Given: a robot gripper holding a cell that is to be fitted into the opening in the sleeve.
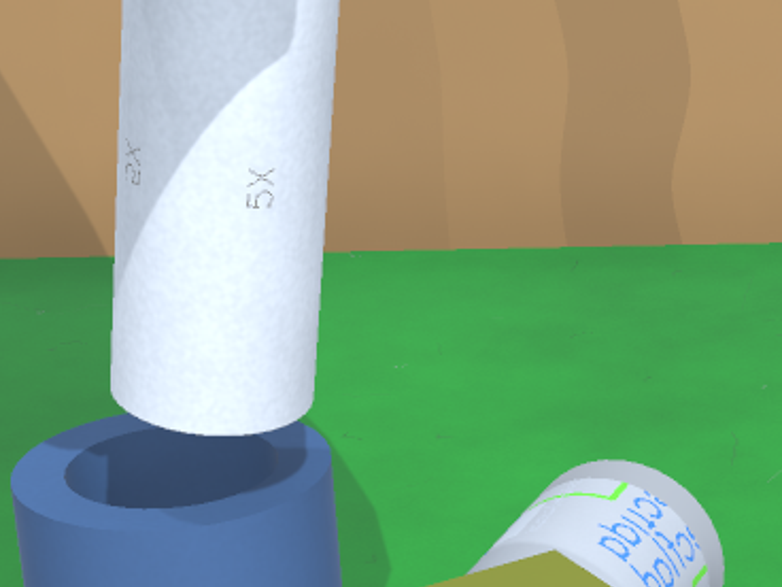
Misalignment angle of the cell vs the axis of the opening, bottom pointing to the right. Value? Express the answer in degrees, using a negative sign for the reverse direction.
-8

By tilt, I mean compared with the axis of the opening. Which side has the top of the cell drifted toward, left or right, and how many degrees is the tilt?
Right, 8°

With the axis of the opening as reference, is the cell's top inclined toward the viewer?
Yes

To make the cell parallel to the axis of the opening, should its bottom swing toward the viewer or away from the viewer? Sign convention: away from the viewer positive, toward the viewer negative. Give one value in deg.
-5

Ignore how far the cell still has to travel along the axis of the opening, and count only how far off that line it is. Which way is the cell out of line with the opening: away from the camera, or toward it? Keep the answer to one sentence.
It is out of line toward the camera.

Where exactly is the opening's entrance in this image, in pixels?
(172, 465)

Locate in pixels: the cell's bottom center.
(212, 393)

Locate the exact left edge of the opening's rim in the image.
(64, 475)

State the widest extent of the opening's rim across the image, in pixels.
215 px

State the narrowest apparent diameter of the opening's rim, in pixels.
81 px

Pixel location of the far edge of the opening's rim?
(168, 426)

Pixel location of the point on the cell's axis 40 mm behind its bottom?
(230, 28)

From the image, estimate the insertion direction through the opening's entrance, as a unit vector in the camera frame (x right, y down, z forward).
[0.01, 0.90, 0.44]

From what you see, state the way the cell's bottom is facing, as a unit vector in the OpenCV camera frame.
[-0.13, 0.86, 0.49]

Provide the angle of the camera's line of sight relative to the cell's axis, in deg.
64 deg

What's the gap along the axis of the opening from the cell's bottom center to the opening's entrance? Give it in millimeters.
10.5 mm

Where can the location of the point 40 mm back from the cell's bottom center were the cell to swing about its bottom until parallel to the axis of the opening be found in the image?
(174, 19)

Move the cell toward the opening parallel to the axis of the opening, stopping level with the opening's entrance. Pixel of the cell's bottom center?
(221, 486)
